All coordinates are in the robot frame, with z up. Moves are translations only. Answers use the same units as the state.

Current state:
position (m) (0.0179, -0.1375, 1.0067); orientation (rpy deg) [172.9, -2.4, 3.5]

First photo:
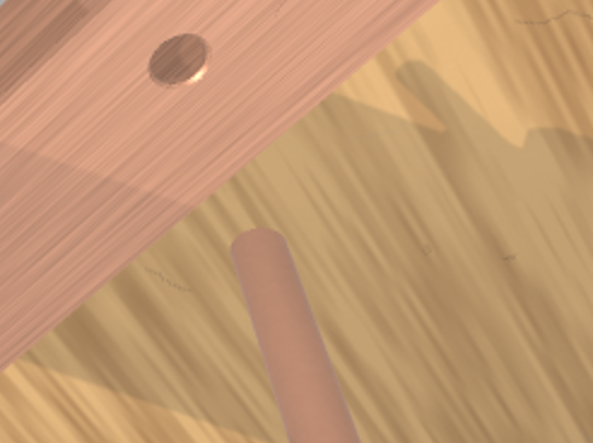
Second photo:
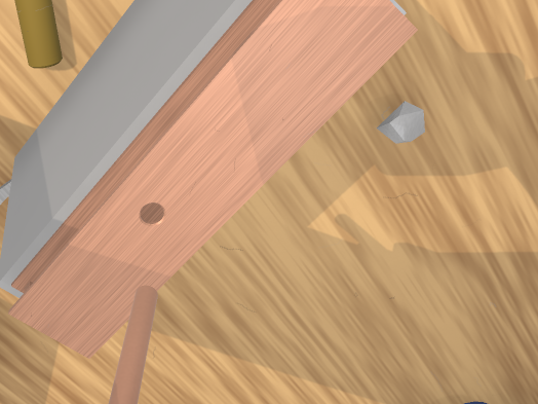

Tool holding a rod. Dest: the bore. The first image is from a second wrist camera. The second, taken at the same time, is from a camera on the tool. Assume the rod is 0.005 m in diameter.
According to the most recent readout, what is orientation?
[172.9, -2.4, 3.5]

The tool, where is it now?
(0.0179, -0.1375, 1.0067)

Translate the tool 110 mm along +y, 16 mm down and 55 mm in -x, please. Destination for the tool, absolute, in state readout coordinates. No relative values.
(-0.0371, -0.0275, 0.9907)
